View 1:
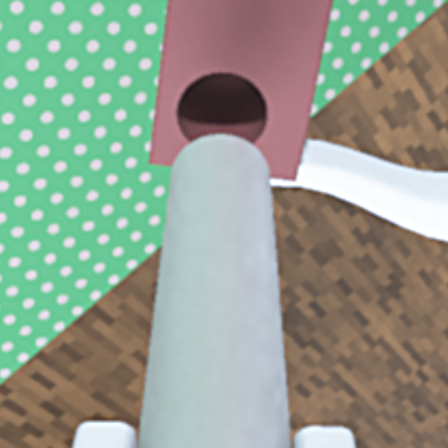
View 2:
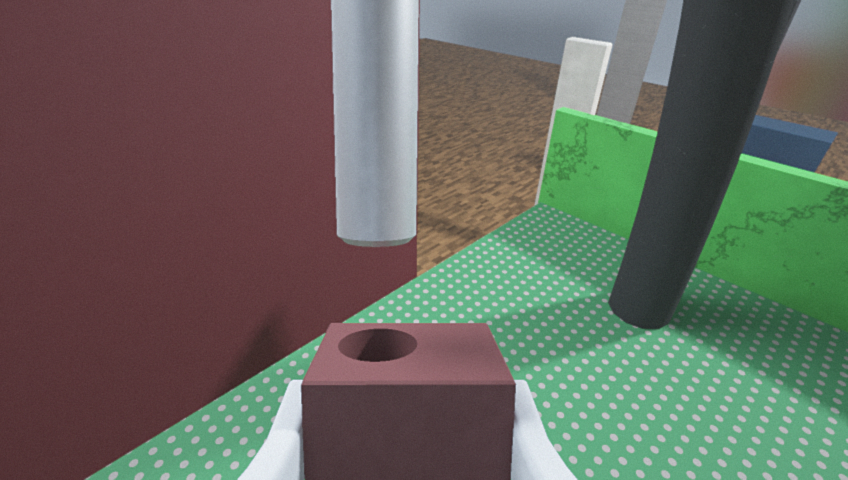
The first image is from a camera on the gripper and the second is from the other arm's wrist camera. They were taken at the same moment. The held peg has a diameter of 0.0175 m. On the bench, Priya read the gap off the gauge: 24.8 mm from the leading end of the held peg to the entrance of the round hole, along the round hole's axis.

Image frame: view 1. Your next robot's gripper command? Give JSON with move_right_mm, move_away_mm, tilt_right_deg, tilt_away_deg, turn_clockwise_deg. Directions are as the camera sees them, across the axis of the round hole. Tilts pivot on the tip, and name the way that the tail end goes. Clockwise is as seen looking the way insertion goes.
{"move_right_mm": 0.0, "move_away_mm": -0.1, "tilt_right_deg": 0, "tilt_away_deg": 0, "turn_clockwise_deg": 0}
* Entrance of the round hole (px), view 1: (222, 114)
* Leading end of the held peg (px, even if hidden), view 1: (220, 174)
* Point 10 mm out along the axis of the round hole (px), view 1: (221, 136)
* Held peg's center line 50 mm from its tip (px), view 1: (216, 364)
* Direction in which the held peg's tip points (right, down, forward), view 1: [-0.01, -0.44, 0.90]
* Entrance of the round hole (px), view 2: (378, 343)
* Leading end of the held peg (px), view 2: (376, 240)
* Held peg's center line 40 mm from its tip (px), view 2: (375, 51)
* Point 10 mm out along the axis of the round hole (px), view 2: (377, 303)
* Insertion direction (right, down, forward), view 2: [-0.01, 0.98, 0.18]
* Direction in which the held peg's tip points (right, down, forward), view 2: [-0.01, 0.98, 0.18]
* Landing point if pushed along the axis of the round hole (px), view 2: (377, 343)
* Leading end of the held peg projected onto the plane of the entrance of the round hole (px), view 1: (222, 114)
